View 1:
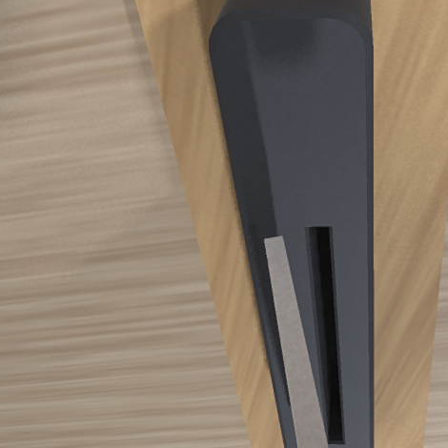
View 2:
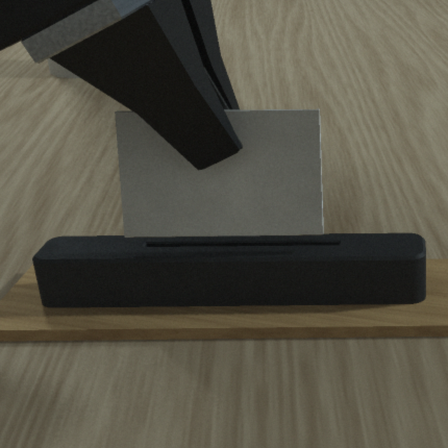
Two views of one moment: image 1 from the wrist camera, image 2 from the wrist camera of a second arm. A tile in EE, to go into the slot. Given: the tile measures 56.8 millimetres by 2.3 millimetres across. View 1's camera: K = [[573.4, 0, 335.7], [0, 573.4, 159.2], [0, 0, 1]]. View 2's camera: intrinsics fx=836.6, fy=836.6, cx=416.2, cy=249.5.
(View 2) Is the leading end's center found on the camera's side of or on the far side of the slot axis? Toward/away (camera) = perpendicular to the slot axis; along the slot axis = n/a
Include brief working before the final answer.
View 2: leading end at (224, 235), slot at (242, 243)
View 1: leading end at (292, 369), slot at (328, 355)
Let g be the gap along the axis, d the offset away from view 2's camera, and s the offset to the right in view 2
s ≈ -4.7 mm
In view 2 it looks 2.7 mm out along the axis: 0.91 g + 0.41 d = 2.7
In view 1 it looks -5.4 mm across the axis (right is positive): 0.96 d + 0.28 s = -5.4
Solving: g = 4.9 mm, d = -4.3 mm
Final answer: Camera's side
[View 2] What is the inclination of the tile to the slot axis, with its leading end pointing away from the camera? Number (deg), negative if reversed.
-14
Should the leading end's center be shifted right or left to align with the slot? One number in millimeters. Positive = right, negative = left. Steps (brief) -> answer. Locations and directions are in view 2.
Leading end at (224, 235), slot at (242, 243)
Gap along the axis ≈ 4.9 mm
Pushed straight in, it lands at (226, 251)
Its miss has a component of 16.5 px left
Scale that way ≈ 3.49 px/mm
Offset = 16.5 / 3.49 = 4.7 mm
Final answer: +4.7
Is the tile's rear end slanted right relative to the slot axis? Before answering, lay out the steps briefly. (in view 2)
Leading end at (224, 235)
20 mm back along its center line: (220, 166)
If it were straight, that would be at (217, 169)
The difference has a component of 3.6 px right
At about 3.65 px/mm, that's 3.6 / 3.65 = 1.0 mm
Its rear end leans asin(1.0 / 20) = 3° that way, so its leading end points left
Final answer: Yes
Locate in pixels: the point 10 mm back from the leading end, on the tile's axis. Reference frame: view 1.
(304, 430)
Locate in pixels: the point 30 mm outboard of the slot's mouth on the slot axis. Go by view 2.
(232, 146)
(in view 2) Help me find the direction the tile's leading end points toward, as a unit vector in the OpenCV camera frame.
[0.01, 0.98, 0.19]
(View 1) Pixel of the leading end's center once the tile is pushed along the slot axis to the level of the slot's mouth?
(295, 342)
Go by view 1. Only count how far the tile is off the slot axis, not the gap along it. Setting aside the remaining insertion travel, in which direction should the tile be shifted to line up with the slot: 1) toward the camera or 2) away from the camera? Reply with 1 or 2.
2
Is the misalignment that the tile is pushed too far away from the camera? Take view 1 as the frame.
No
